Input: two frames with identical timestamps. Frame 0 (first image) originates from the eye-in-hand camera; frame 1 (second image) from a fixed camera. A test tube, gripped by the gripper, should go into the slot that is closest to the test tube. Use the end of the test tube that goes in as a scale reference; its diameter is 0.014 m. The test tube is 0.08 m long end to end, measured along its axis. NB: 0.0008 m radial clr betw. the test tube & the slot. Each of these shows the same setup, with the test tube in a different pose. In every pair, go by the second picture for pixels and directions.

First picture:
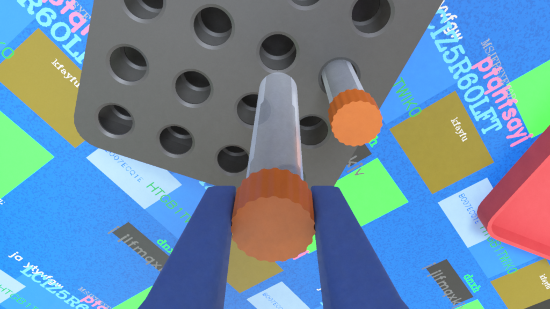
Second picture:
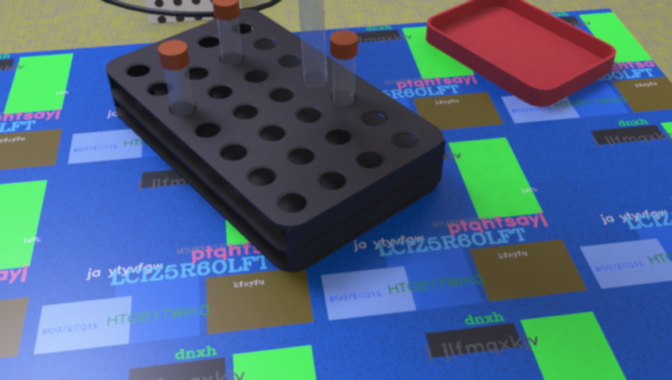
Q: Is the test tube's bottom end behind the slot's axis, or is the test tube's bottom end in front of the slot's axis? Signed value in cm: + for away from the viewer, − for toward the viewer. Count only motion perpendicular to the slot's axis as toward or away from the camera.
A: -0.28
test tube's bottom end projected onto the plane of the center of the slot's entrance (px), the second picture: (316, 116)

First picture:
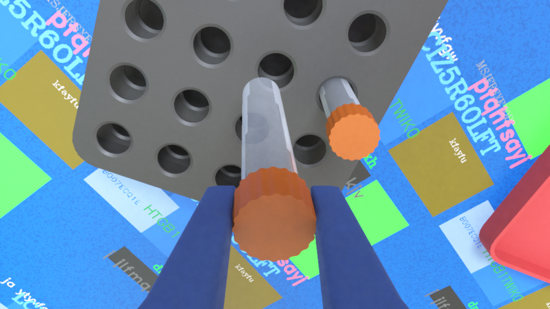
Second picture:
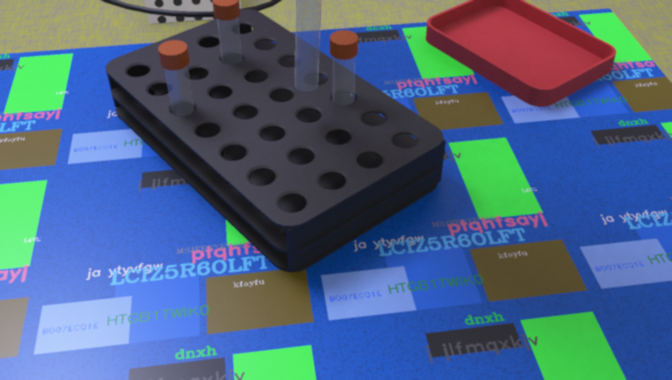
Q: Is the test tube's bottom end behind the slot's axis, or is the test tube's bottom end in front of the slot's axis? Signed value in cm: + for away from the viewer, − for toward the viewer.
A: -0.58
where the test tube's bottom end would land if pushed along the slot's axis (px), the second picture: (307, 119)

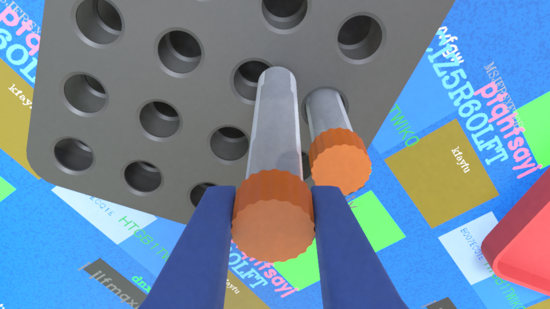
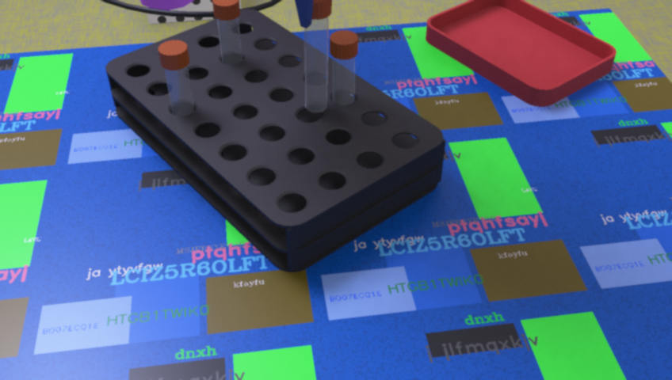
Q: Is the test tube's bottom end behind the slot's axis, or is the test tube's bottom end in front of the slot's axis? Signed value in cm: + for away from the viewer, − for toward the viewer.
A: 0.70
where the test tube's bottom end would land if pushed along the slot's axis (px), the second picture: (316, 107)

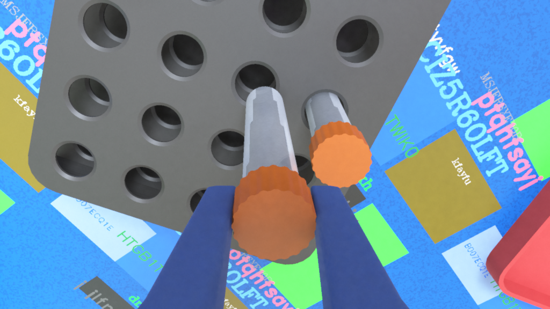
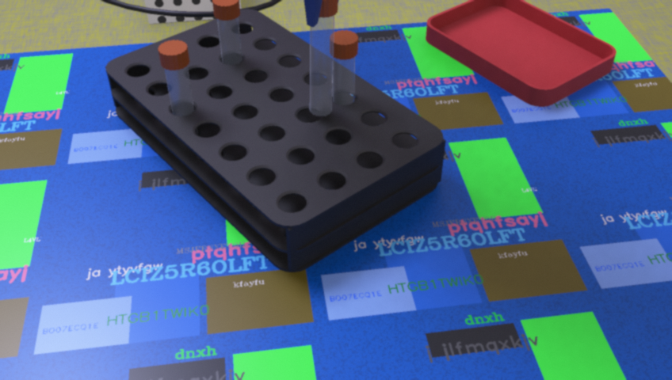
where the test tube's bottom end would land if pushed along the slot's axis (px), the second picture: (320, 114)

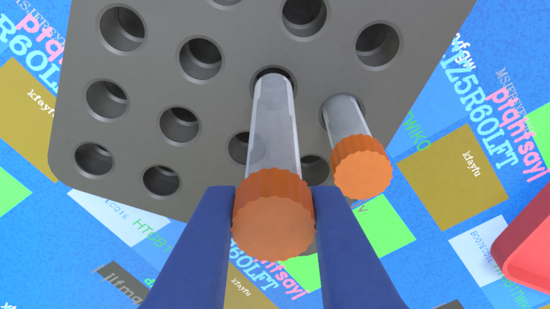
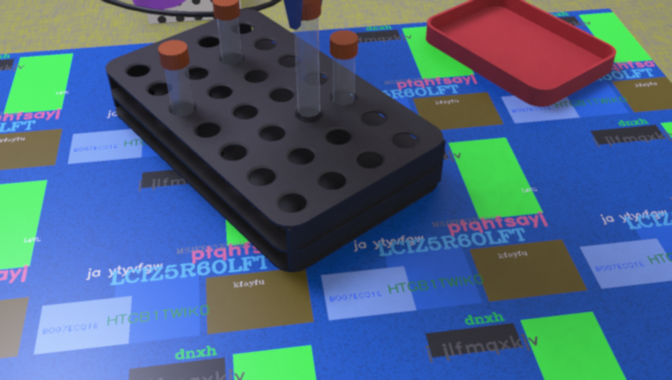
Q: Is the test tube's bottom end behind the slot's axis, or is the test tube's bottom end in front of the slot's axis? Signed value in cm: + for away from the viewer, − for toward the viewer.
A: 0.00
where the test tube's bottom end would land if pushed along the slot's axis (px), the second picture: (309, 114)
